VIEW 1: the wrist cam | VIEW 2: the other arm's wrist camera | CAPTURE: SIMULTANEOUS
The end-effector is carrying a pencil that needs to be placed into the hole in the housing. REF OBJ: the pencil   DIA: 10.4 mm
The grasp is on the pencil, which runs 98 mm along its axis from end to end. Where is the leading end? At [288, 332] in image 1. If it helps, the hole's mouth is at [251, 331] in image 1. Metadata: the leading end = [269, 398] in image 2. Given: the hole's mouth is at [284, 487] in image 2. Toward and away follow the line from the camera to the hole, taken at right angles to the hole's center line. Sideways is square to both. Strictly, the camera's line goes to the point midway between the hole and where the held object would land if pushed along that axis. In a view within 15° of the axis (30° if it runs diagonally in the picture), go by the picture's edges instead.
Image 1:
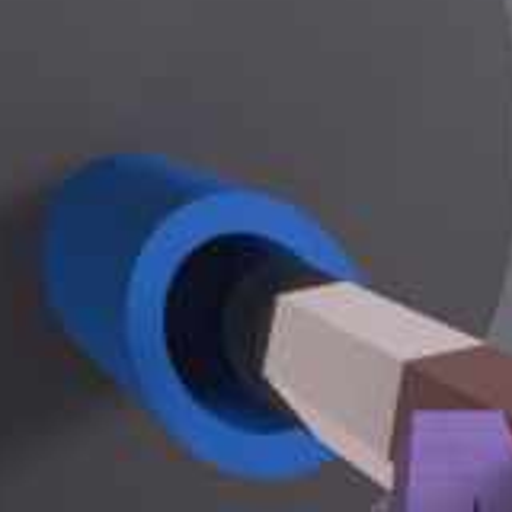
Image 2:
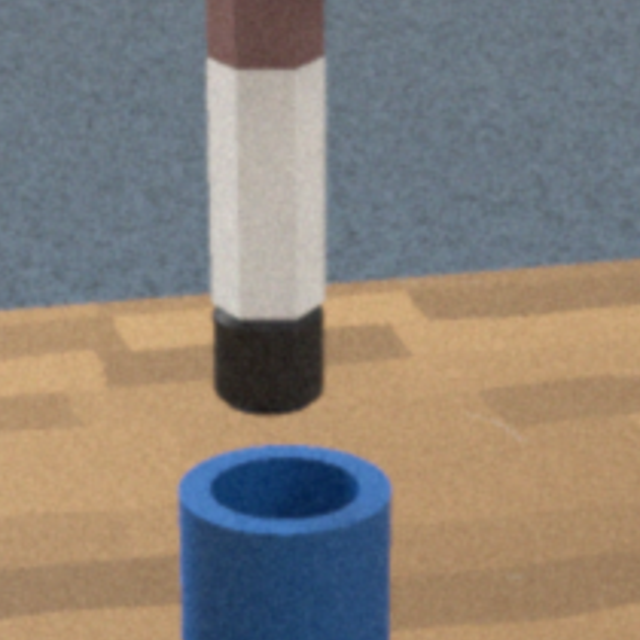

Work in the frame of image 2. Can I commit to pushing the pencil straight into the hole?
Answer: Yes. It's lined up and straight, so slide it straight in.
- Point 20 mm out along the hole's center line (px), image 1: [337, 385]
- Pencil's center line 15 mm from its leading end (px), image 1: [359, 374]
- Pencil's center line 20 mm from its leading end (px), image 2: [267, 196]
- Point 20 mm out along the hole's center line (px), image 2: [283, 292]
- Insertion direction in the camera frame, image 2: [0.00, 0.90, 0.44]
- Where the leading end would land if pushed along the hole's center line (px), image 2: [270, 489]
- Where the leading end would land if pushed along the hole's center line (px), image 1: [250, 310]
